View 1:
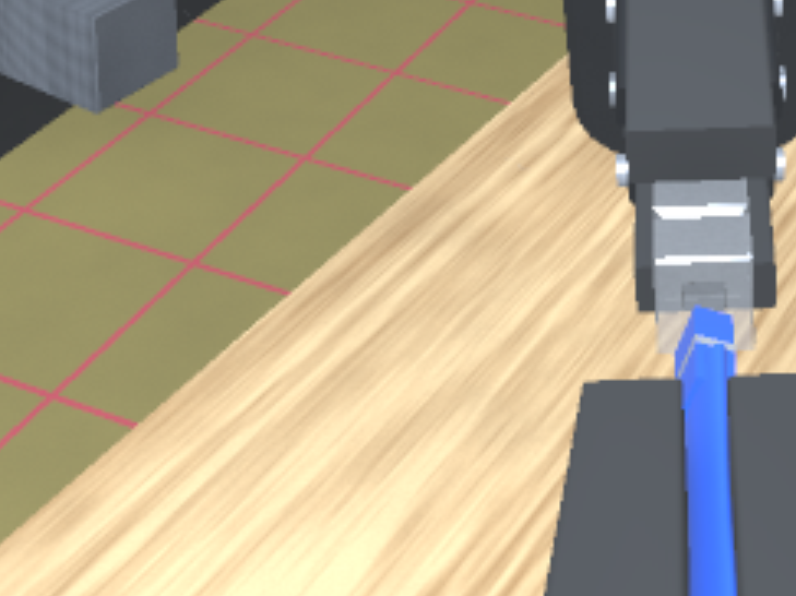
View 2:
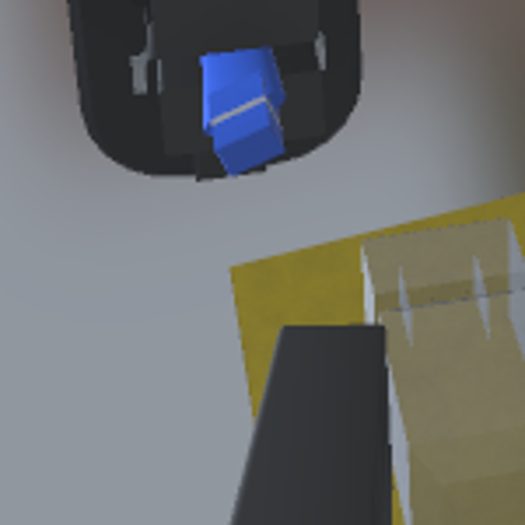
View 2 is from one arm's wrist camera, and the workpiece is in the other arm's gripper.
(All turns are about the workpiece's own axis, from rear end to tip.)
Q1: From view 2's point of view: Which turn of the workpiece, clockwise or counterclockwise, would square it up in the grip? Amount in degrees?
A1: Clockwise, 21.0 degrees

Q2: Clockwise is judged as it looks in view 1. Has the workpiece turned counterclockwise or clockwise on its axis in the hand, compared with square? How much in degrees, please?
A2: Clockwise, 21.0 degrees

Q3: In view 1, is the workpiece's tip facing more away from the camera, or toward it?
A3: Away
